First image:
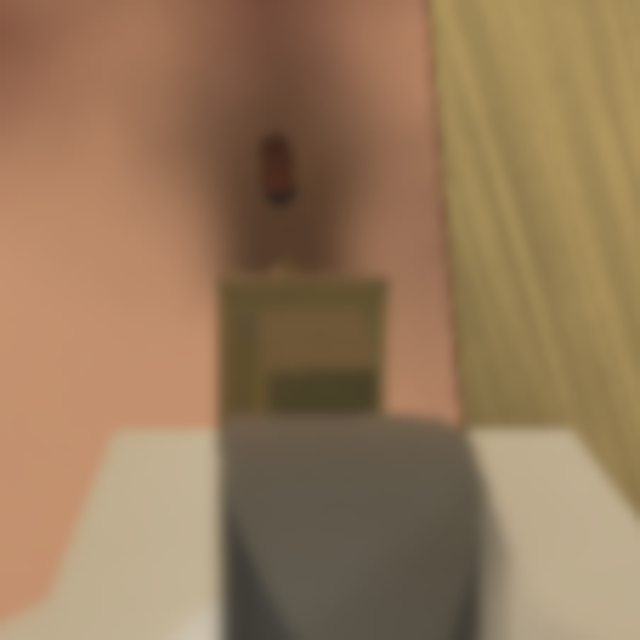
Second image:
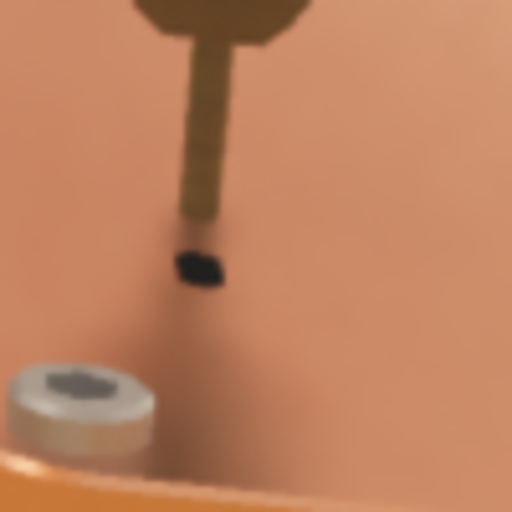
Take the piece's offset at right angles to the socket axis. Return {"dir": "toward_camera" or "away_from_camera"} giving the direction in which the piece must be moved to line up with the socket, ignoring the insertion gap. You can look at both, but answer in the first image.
{"dir": "toward_camera"}

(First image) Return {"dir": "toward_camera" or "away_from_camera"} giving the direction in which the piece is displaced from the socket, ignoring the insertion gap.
{"dir": "away_from_camera"}
